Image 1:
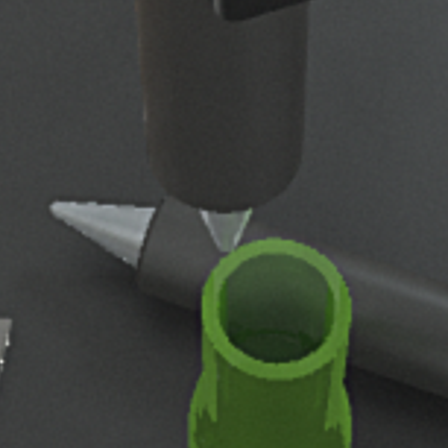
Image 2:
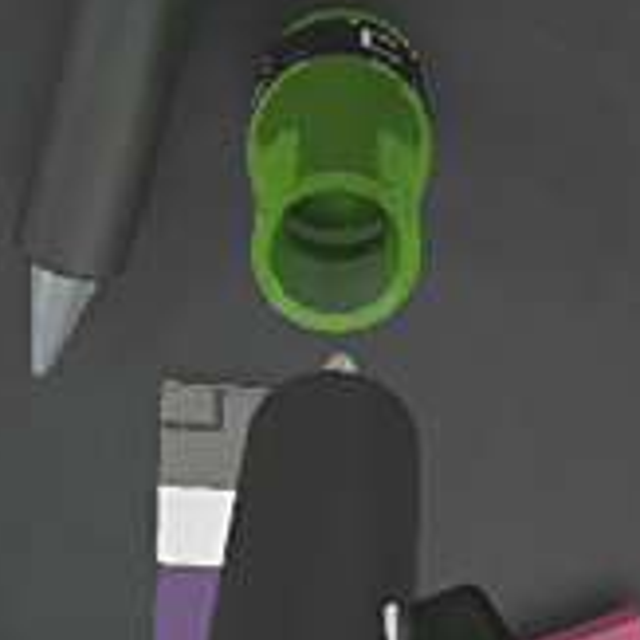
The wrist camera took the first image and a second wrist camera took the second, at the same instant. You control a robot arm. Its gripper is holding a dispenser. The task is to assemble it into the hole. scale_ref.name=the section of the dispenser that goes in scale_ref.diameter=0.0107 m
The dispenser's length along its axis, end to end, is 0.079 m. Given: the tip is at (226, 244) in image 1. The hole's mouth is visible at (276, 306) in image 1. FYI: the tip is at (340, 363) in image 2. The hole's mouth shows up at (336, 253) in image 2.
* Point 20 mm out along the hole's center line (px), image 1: (281, 221)
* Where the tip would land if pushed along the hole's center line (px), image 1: (226, 309)
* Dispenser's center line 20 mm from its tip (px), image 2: (331, 452)
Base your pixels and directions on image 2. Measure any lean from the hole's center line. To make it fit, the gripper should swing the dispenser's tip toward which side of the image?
Left
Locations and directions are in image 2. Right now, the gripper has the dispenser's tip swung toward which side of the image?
Right
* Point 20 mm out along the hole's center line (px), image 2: (334, 325)
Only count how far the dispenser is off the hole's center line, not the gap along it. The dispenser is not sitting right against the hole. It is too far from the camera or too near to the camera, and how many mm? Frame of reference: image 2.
Too far from the camera, by 6.1 mm.
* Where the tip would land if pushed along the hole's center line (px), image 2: (341, 305)
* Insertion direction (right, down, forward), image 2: [0.06, -0.49, 0.87]
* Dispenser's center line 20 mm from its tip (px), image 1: (224, 141)
